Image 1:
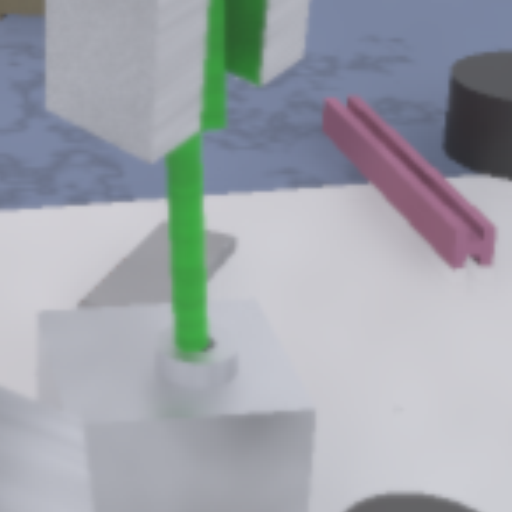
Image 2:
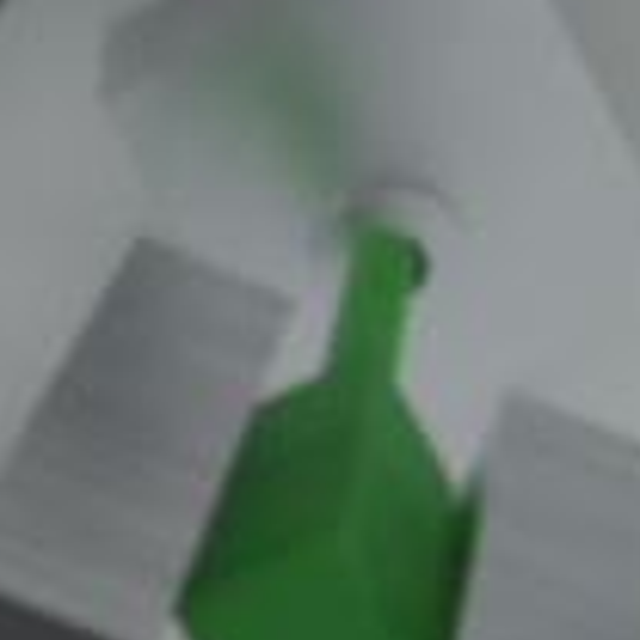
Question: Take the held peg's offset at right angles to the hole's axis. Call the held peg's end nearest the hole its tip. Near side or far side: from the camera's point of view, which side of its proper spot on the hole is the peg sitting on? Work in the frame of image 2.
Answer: Near side
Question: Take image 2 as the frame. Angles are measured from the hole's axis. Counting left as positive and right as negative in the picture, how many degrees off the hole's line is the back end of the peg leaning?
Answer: 8°
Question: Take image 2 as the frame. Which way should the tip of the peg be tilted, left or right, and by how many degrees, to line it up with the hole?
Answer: Left, 8 degrees
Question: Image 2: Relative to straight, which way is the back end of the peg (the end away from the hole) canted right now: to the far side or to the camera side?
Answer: Camera side
